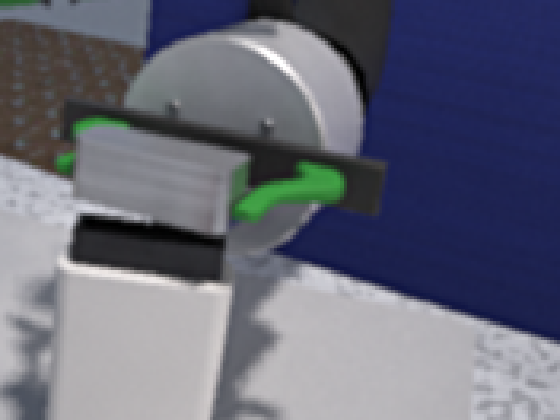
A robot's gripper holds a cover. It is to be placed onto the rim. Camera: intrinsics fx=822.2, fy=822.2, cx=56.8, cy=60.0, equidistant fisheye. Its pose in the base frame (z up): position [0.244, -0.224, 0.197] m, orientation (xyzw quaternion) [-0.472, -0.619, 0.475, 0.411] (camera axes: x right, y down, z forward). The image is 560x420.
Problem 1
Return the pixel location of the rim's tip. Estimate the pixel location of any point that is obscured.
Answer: (150, 230)

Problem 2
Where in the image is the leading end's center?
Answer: (155, 207)

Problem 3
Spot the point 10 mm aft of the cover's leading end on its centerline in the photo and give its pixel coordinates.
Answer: (158, 175)

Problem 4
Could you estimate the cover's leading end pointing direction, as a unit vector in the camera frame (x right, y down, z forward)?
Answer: [-0.06, 0.98, 0.18]

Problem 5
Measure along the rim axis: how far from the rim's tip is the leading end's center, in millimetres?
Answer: 7.5 mm

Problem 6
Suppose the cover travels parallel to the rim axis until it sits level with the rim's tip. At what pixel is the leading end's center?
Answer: (153, 230)

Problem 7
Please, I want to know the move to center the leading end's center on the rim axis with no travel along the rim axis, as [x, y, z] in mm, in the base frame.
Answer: [0.2, -0.8, 0.0]

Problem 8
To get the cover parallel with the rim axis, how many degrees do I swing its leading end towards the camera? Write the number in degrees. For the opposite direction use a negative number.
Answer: -2

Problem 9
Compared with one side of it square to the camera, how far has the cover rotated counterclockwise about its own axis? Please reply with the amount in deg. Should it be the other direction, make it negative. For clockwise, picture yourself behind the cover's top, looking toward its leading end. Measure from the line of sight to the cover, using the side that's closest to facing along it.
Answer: -25

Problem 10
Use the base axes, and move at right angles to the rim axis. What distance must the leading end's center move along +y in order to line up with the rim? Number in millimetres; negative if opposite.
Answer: -0.8

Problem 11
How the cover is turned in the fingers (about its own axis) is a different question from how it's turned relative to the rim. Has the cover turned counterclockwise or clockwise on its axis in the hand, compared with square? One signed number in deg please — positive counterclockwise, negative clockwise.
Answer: 0

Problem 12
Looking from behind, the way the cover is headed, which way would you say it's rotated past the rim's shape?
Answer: Clockwise.

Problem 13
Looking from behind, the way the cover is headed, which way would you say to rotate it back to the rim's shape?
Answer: Counterclockwise.

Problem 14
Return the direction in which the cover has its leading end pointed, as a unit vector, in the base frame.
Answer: [0.03, 0.00, -1.00]

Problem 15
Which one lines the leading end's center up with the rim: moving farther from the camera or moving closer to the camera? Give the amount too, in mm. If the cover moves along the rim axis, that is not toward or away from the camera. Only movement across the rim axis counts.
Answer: Hard to tell from this view: somewhere between 8.0 mm closer and 2.0 mm farther. A closer look or another angle would help.

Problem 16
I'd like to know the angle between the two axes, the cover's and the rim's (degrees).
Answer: 2
